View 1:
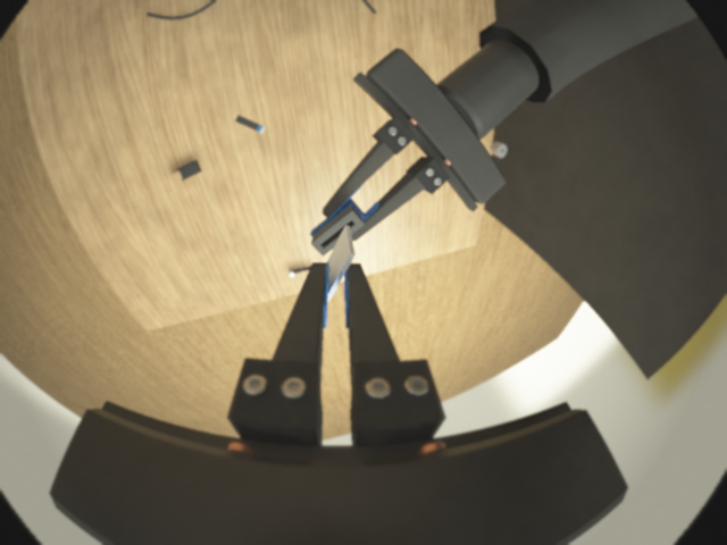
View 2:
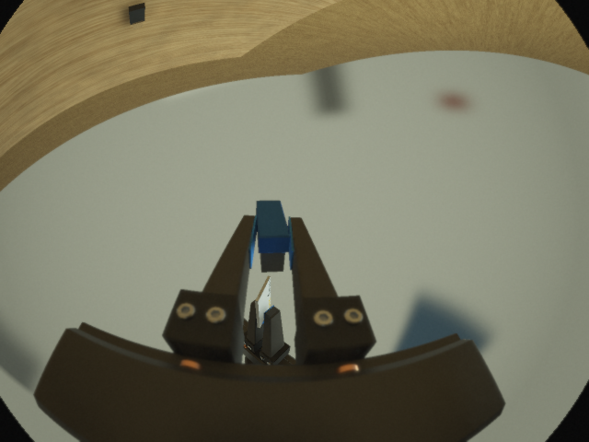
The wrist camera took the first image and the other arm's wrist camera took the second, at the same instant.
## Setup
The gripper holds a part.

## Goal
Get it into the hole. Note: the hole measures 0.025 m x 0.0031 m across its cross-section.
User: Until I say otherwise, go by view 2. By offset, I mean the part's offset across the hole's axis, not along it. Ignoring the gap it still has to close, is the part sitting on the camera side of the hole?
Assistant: Yes
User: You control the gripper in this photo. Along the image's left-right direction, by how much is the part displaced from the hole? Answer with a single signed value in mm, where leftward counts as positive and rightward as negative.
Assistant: +3.5 mm
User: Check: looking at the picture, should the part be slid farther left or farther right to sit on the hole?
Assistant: Farther right
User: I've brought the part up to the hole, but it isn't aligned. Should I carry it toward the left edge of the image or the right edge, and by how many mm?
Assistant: The right edge, 3.5 mm
